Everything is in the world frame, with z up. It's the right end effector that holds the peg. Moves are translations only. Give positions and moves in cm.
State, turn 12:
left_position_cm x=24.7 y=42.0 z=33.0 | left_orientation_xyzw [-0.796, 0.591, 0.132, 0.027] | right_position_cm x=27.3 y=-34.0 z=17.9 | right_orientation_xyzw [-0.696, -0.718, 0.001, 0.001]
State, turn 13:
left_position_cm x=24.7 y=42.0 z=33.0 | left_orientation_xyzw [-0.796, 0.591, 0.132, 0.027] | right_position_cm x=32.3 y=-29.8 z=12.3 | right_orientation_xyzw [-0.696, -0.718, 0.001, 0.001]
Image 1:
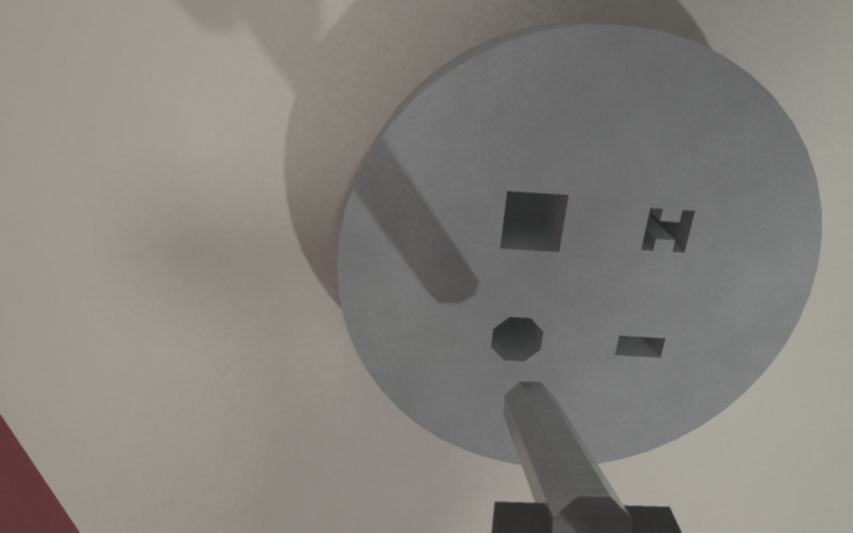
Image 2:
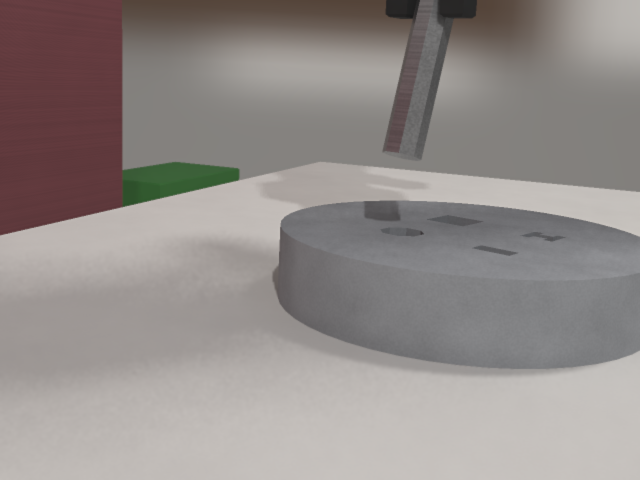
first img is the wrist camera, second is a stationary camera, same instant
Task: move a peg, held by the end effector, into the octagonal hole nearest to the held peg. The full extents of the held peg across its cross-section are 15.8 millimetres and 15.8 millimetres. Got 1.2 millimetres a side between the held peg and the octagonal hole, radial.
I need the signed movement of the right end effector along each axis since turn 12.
x=5.0 y=4.2 z=-5.6
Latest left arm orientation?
[-0.796, 0.591, 0.132, 0.027]
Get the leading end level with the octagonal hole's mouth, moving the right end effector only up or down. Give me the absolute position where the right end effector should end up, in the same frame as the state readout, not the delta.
x=32.3 y=-29.8 z=9.0
